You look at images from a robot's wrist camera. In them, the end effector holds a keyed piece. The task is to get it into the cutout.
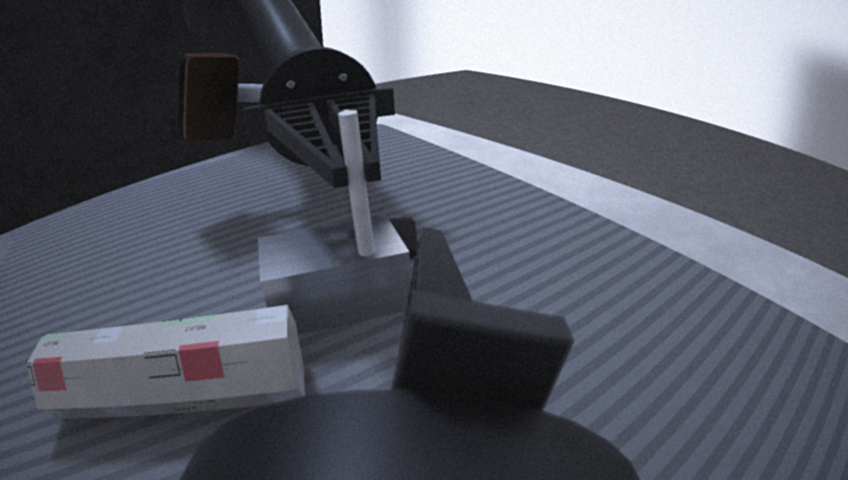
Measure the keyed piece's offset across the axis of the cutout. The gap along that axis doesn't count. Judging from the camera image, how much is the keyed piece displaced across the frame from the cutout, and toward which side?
5.0 mm toward the right
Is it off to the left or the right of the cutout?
right
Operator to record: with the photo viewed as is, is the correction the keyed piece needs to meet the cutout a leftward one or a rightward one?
Leftward
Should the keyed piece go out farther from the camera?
Yes
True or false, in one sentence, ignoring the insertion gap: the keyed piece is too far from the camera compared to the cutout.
False, it is not too far from the camera.
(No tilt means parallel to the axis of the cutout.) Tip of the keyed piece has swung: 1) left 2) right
2
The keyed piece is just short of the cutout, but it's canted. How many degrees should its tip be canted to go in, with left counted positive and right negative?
+2°
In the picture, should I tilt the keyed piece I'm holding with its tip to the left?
Yes
